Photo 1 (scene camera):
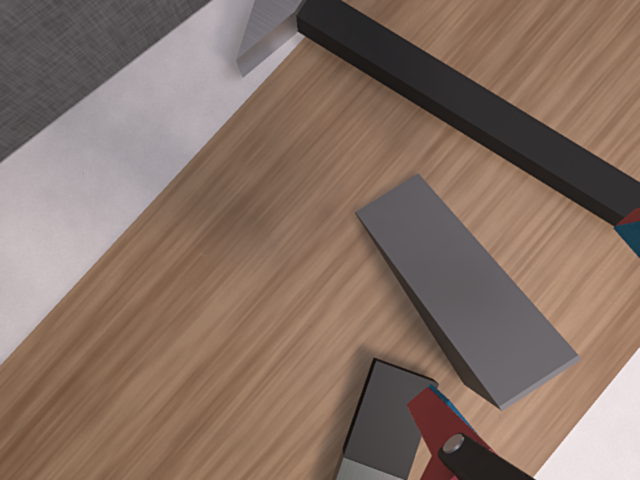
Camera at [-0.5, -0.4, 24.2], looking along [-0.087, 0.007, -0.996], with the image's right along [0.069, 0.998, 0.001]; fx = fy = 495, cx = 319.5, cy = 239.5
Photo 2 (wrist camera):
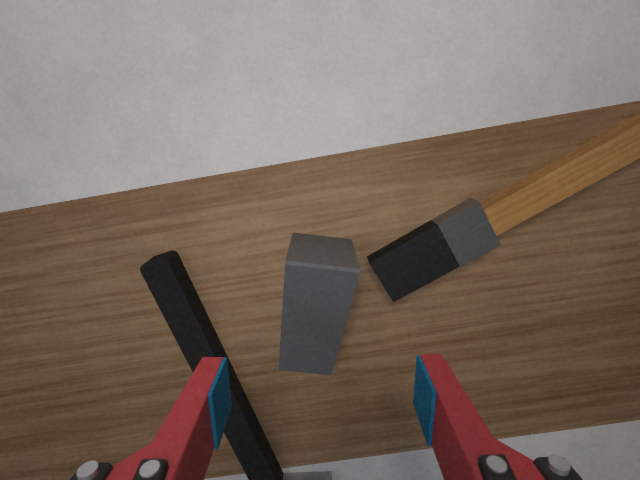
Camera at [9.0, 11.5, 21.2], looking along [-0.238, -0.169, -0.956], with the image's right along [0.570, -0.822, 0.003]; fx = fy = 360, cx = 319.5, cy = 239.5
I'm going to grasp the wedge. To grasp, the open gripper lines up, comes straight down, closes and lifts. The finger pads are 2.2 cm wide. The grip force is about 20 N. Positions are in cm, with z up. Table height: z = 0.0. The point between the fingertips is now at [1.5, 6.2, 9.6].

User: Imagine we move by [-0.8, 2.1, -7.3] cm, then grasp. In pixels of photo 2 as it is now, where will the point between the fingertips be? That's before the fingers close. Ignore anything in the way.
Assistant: [283, 288]

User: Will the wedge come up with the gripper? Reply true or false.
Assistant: false

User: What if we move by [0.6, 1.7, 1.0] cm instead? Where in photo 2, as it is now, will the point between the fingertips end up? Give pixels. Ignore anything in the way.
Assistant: [291, 364]

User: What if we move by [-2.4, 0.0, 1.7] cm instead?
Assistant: [283, 460]

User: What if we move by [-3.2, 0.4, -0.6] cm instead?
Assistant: [270, 419]

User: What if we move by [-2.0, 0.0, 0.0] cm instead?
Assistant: [292, 416]
